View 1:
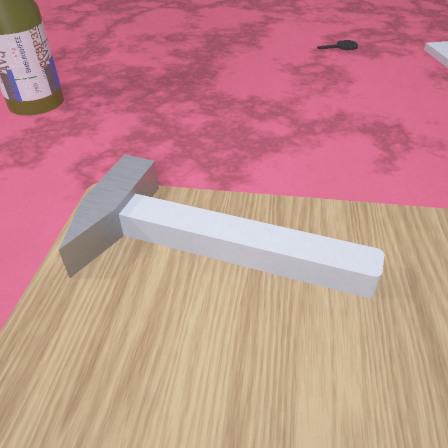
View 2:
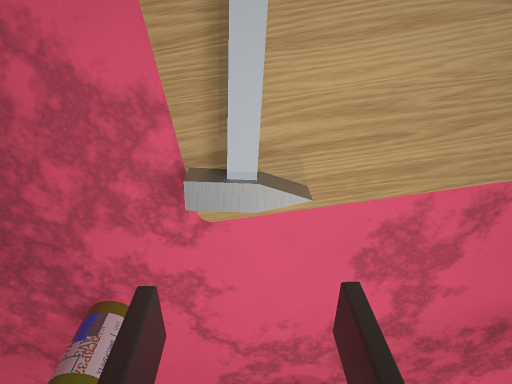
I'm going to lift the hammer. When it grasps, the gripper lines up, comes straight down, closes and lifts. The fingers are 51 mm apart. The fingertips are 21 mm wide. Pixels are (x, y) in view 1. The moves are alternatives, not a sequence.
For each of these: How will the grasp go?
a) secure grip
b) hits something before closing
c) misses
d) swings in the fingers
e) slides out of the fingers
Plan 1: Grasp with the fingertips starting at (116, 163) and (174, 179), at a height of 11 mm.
a
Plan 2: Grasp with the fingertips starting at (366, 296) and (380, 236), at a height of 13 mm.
d
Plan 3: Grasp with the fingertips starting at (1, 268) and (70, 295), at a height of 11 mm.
c
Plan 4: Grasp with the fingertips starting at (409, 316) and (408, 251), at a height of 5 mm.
c
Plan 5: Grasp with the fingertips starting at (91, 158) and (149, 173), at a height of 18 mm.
b
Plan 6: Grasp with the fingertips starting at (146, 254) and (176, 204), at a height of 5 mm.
a
